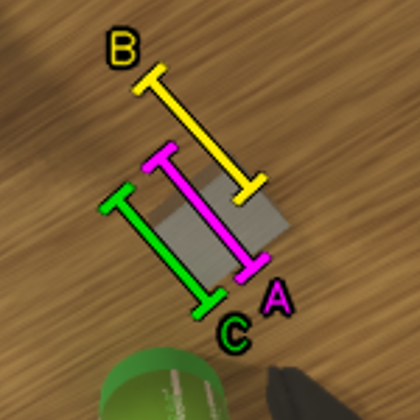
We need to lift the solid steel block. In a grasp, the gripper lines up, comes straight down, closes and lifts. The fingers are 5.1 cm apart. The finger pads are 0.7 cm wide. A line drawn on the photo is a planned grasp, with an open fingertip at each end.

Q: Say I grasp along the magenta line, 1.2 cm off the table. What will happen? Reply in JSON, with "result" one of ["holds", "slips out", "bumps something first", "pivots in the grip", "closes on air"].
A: {"result": "holds"}
